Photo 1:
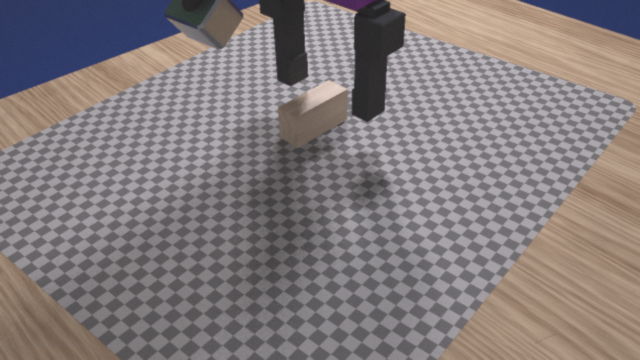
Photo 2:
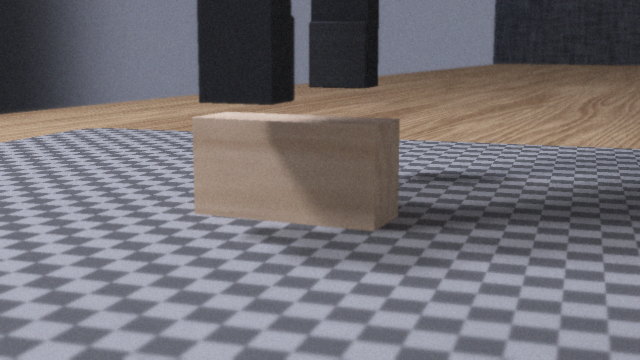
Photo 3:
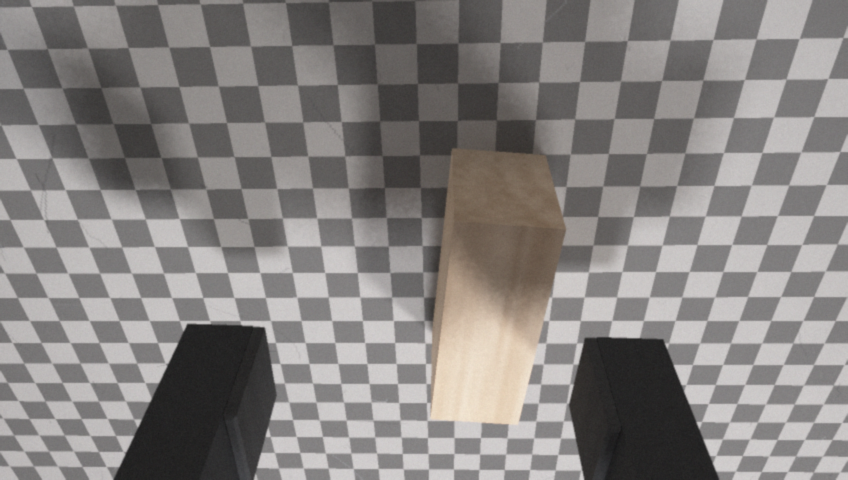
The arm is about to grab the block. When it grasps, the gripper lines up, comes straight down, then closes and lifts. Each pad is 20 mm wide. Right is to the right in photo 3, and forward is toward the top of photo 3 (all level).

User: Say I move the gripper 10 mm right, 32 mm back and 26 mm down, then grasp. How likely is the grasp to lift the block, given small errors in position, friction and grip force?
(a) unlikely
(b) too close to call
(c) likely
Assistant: b

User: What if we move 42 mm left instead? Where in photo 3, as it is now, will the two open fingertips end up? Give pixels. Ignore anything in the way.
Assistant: (62, 357) and (364, 367)

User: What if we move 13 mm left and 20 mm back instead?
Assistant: (226, 423) and (504, 432)

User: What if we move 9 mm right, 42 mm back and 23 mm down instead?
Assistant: (346, 409) and (573, 416)

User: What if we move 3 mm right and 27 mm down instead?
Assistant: (309, 275) and (567, 283)

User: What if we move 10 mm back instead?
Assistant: (278, 393) and (569, 403)
